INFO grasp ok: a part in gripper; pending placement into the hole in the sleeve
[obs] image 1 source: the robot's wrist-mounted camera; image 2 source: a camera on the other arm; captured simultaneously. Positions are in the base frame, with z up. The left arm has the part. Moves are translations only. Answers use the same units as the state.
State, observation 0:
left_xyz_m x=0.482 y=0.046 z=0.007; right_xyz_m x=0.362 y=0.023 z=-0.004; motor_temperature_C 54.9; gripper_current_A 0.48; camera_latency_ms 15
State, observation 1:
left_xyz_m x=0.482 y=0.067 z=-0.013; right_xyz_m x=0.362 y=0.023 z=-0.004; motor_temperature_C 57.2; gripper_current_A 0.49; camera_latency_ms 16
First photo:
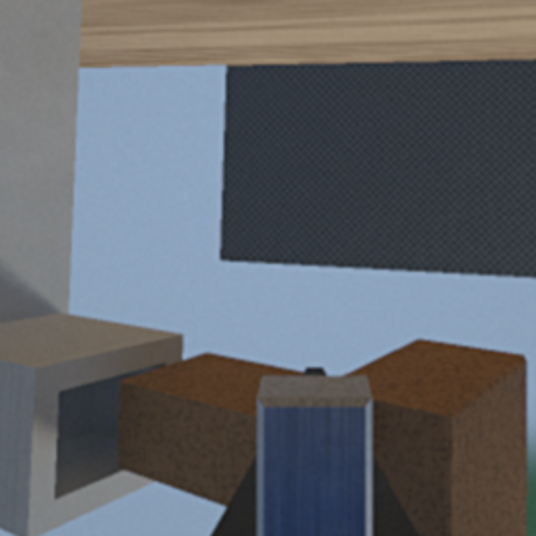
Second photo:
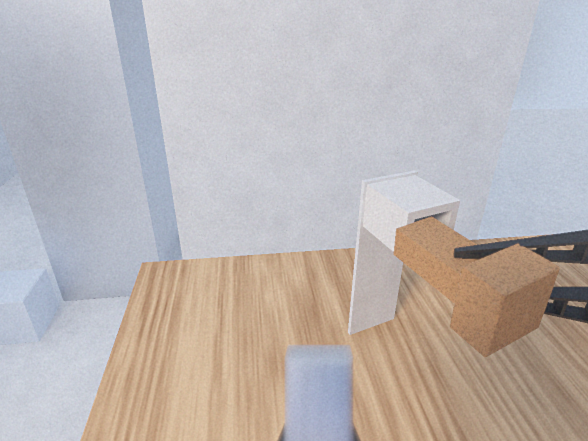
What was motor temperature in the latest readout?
57.2 C

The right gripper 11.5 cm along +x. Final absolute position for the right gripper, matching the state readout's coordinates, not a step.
x=0.477 y=0.023 z=-0.004
